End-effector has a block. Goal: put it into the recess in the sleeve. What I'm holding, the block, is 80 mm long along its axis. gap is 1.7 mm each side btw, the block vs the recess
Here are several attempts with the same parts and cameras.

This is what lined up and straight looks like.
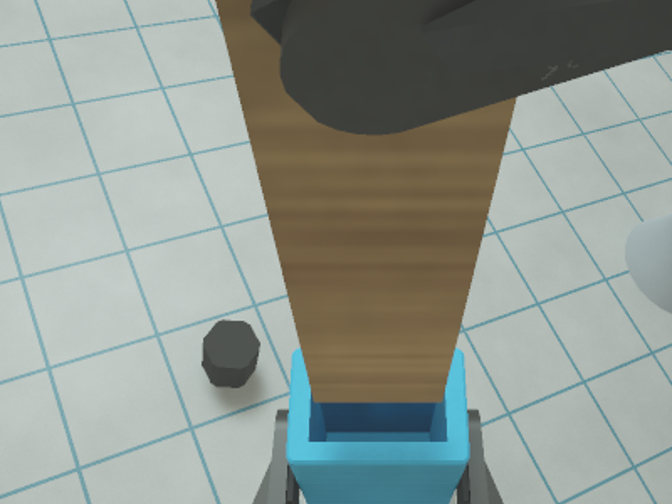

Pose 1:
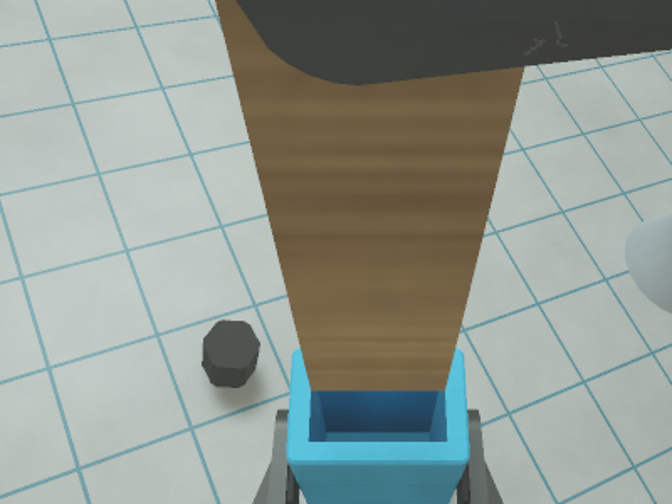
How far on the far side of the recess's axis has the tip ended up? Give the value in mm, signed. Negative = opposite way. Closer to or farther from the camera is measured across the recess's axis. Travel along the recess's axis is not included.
-0.1
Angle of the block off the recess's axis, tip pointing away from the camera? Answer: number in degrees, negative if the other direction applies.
-0.1
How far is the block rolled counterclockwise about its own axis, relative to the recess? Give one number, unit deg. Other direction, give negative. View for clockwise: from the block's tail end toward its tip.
0.0
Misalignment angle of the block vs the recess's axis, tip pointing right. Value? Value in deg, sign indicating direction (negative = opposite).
0.0
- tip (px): (378, 360)
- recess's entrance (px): (377, 403)
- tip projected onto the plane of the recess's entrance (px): (378, 403)
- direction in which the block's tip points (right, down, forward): [0.00, 0.45, 0.89]
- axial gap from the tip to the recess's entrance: 16.9 mm
